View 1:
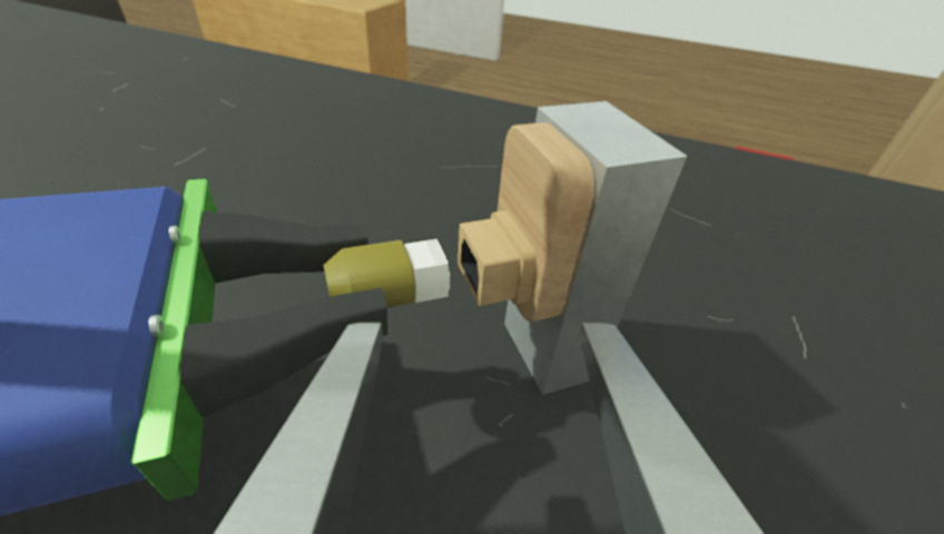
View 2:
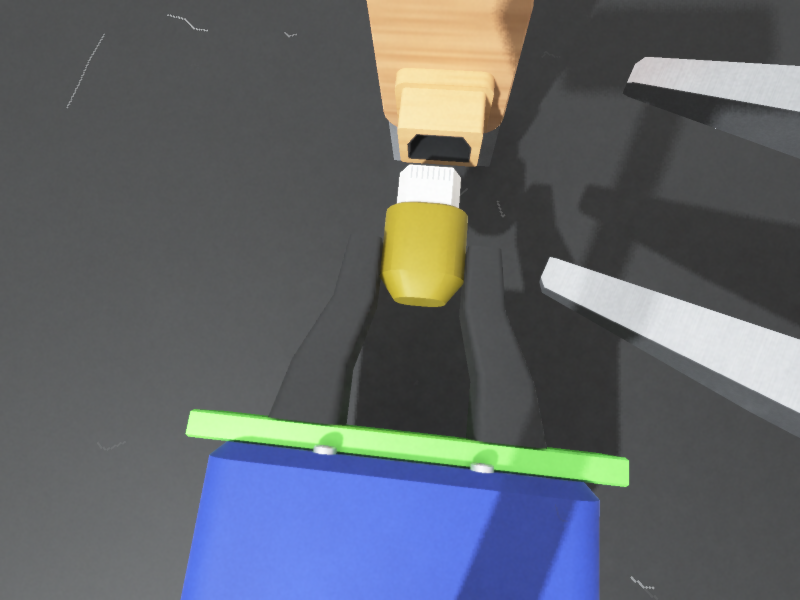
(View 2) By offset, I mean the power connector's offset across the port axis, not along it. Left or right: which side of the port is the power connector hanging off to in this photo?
left
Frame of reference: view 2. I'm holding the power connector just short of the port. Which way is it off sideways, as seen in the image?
Left.
